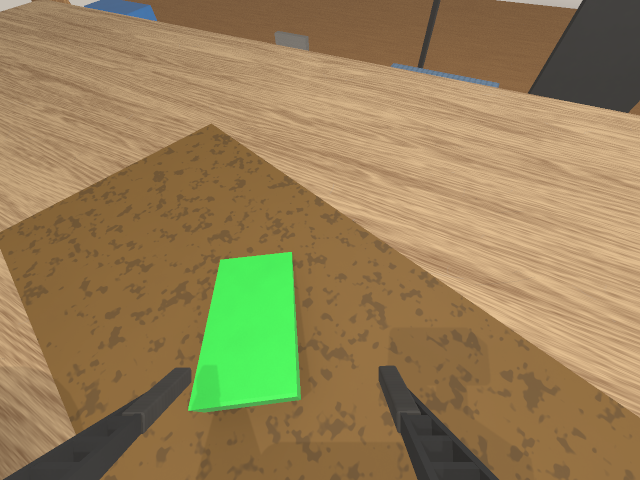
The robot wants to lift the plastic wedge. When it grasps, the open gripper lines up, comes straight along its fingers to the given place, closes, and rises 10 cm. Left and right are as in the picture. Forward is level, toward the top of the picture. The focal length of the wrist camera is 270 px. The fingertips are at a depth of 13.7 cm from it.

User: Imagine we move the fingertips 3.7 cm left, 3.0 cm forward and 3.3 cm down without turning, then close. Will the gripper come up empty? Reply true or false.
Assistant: false

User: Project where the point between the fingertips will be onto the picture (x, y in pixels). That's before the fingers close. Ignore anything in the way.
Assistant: (239, 332)

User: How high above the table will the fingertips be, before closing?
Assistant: 0.6 cm
